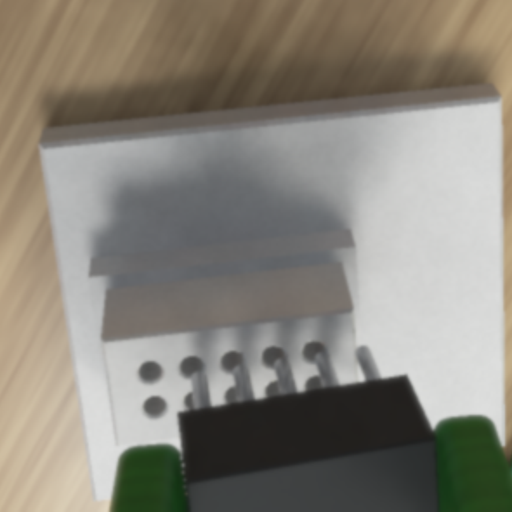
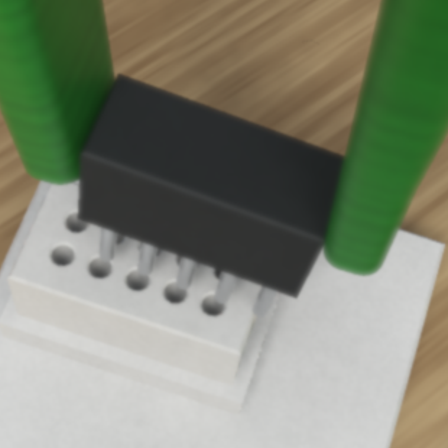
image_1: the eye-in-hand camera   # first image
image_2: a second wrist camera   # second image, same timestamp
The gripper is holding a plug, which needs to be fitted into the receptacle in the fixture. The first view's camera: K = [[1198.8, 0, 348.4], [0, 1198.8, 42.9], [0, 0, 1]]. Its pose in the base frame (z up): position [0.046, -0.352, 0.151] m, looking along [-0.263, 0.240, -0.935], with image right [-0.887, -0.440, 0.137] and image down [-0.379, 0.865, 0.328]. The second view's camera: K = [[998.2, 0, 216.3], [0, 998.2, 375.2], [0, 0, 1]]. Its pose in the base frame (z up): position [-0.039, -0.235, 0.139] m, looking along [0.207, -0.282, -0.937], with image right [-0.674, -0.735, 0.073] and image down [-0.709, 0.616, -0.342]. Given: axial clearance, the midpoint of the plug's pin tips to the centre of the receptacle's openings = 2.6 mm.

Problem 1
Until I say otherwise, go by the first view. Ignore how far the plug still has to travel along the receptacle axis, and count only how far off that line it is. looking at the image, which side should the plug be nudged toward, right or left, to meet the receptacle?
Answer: left
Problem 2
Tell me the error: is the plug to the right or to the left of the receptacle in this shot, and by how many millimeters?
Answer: To the right, 5.9 millimeters
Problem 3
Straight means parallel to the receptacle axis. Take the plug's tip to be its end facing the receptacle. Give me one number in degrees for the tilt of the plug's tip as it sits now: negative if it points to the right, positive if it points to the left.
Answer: +4°
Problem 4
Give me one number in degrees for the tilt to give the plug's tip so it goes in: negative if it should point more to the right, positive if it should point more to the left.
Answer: -4°
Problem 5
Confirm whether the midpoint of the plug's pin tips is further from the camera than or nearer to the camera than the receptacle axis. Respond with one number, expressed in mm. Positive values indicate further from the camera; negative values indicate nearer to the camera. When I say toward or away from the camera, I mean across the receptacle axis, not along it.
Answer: -0.2
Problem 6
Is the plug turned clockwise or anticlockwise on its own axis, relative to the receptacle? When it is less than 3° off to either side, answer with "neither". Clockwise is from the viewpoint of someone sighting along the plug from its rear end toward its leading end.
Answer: neither
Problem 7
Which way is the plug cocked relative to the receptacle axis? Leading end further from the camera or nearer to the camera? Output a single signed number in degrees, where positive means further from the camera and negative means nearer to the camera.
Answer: 4
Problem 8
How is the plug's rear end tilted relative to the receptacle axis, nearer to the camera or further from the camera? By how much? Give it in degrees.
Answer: nearer, 4°
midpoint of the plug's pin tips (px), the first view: [283, 383]
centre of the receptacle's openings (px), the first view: [234, 379]
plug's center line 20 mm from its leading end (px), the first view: [310, 482]
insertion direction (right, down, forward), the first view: [-0.14, -0.33, 0.93]
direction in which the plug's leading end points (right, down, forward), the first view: [-0.20, -0.26, 0.95]
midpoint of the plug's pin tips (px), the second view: [190, 265]
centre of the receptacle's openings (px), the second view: [144, 262]
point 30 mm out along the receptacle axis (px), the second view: [146, 127]
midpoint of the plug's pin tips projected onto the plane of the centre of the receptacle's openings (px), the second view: [189, 274]
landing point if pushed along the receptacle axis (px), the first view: [281, 371]
